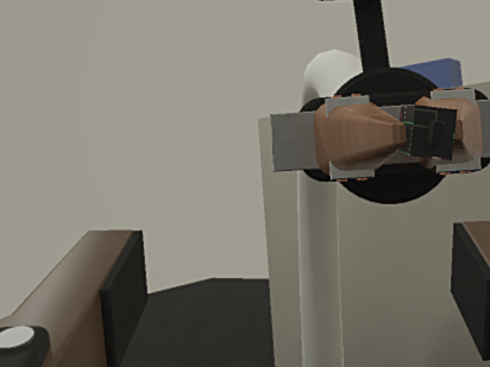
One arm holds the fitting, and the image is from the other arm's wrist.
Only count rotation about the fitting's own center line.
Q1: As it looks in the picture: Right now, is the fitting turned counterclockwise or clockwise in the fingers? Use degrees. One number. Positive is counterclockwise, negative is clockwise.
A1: -11
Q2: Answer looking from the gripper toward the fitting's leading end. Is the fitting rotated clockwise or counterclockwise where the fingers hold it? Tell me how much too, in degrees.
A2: 11° counterclockwise
